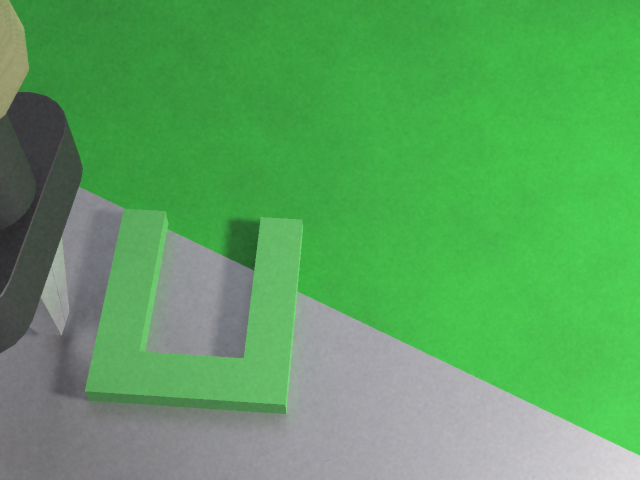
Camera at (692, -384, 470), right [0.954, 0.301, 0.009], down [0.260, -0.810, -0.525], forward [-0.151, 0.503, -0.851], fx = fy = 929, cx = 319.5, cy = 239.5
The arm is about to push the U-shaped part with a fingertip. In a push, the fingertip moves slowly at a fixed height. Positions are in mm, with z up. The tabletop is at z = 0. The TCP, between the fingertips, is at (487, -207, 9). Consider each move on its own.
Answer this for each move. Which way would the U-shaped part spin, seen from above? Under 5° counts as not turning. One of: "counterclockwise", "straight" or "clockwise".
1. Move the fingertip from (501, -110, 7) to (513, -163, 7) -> counterclockwise
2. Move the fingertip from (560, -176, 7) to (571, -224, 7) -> straight
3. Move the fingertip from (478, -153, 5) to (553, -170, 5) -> clockwise
